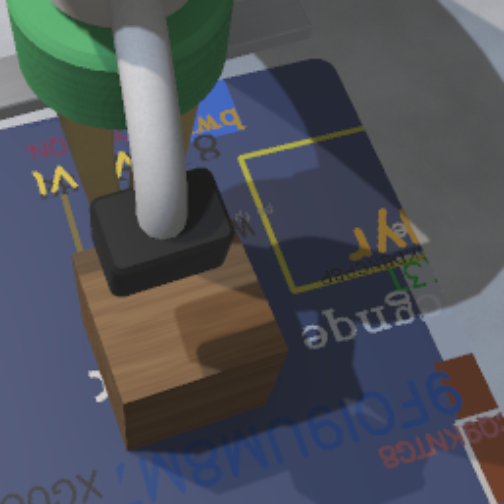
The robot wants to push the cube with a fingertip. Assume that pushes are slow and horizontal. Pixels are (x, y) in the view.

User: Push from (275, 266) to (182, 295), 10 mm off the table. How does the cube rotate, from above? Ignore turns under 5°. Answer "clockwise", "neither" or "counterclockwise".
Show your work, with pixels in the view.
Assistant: In the view, it goes mostly left.
The center of mass is at (174, 334). Projected to the push's height, it's at (172, 354).
The push's line passes above the center of mass.
Pushing left, above the center of mass, turns it counterclockwise.
Answer: counterclockwise
